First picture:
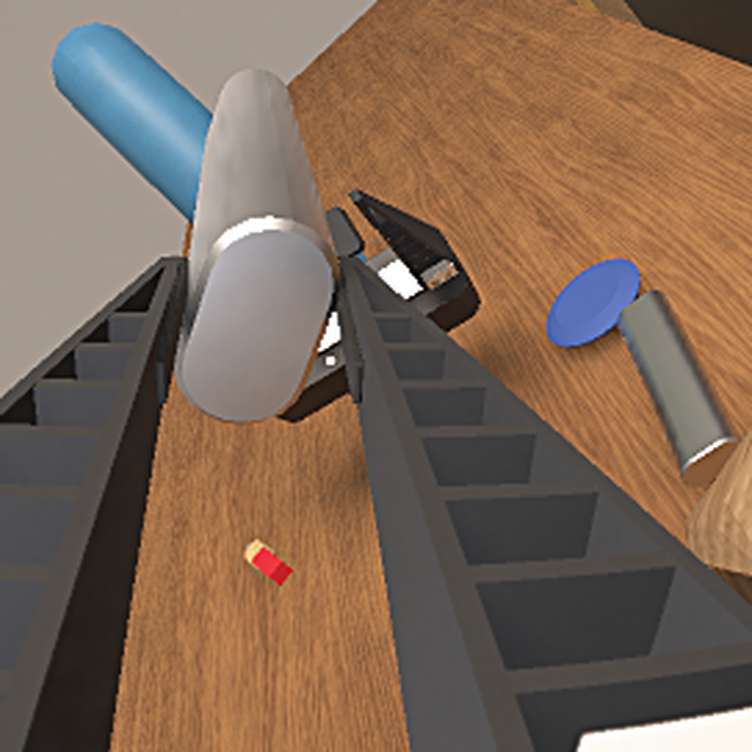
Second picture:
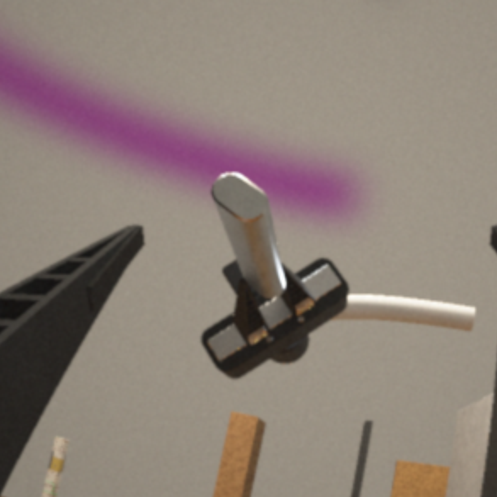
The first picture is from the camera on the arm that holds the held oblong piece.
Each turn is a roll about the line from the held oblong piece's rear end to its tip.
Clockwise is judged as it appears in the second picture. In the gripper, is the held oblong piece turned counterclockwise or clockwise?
Counterclockwise
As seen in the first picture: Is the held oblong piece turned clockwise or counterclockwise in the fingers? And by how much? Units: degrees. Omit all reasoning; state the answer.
Clockwise, 18°
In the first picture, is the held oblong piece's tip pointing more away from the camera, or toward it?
Away
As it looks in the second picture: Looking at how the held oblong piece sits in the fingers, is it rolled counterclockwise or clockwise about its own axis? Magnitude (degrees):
Counterclockwise, 18°
